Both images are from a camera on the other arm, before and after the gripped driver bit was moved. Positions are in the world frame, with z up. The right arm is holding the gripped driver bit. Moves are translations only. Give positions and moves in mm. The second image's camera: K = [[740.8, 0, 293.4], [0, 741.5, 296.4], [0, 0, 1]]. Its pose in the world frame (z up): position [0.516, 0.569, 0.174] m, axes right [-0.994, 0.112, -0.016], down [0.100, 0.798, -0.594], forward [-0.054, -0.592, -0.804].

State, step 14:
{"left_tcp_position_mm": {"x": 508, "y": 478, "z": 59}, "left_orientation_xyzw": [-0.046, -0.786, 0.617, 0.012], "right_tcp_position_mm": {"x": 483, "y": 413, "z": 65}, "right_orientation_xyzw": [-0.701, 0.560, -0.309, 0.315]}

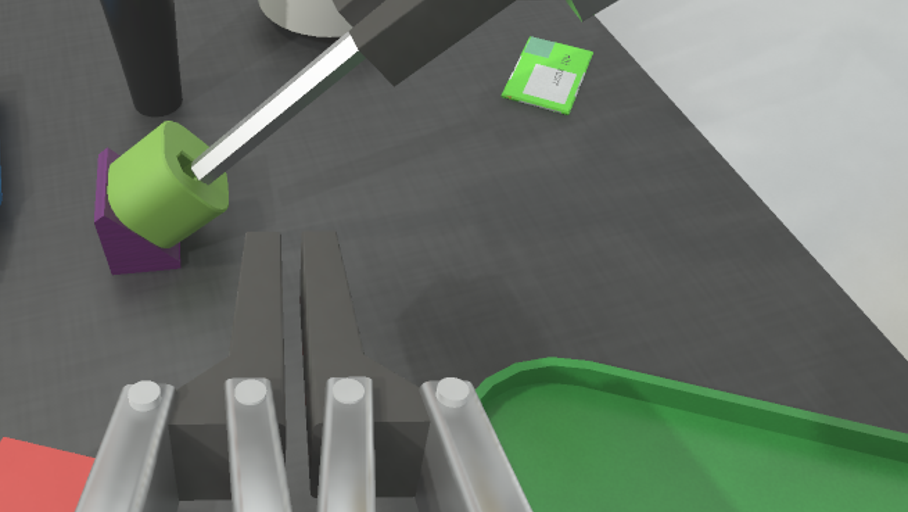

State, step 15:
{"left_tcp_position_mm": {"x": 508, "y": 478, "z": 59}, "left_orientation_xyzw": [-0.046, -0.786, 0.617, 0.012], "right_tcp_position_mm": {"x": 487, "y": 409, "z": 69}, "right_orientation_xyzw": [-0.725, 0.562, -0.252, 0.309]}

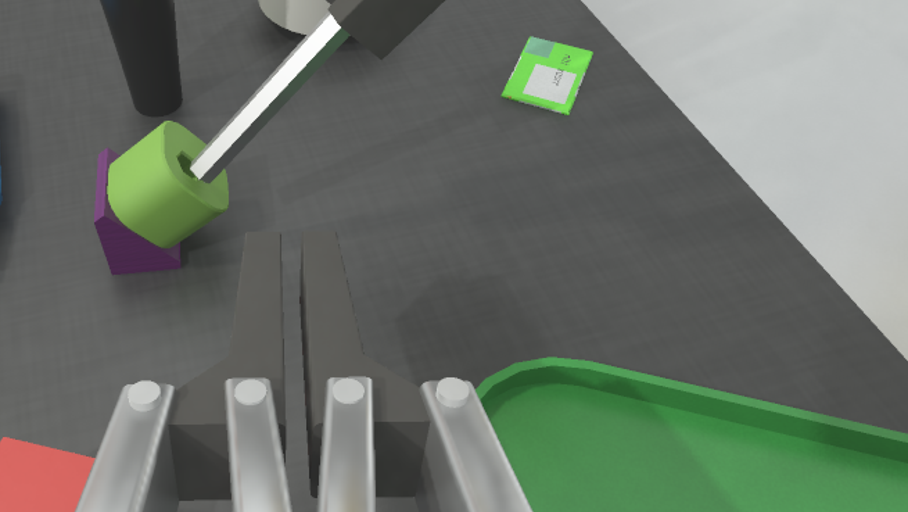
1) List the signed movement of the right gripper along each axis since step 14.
{"x": 4, "y": -4, "z": 4}
